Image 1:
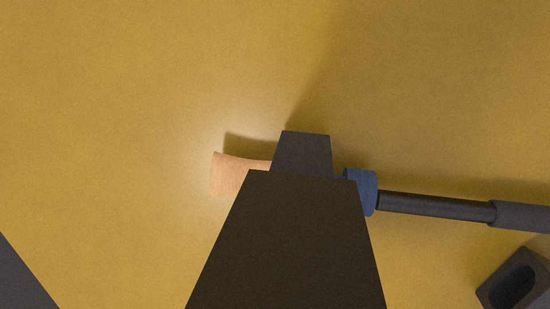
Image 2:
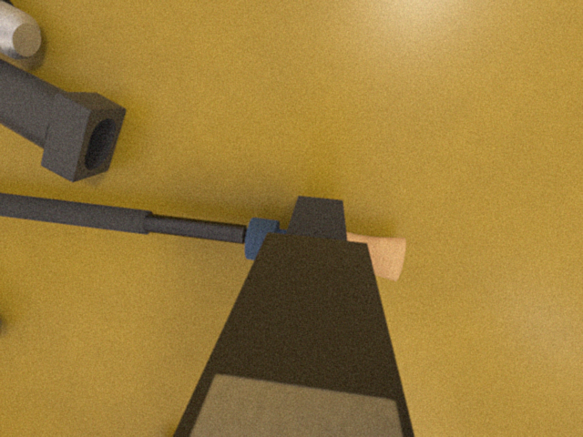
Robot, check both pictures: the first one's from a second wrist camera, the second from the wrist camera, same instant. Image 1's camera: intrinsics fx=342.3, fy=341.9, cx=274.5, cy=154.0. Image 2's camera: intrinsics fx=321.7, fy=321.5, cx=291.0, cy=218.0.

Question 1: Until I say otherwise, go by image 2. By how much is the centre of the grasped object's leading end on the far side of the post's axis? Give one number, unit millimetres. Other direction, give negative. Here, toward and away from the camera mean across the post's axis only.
1.7

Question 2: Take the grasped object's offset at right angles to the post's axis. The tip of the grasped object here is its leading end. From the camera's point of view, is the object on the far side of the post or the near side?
The far side
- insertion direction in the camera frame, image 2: [-0.99, -0.12, 0.09]
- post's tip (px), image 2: [244, 234]
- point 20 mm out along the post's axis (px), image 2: [289, 240]
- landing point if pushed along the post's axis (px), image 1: [377, 194]
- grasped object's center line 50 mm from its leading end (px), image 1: [249, 178]
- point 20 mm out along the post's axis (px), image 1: [327, 193]
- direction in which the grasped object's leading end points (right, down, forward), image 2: [-0.99, -0.13, 0.09]
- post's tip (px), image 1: [376, 199]

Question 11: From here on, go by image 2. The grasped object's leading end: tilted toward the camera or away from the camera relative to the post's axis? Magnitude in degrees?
0°
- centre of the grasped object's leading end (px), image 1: [371, 193]
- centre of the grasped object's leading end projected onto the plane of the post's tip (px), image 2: [245, 237]
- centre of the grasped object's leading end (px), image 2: [250, 238]

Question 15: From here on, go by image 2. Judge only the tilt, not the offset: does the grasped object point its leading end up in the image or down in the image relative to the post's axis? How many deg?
up, 1°
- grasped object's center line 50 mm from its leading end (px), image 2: [363, 254]
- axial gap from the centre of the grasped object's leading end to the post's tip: 2.3 mm
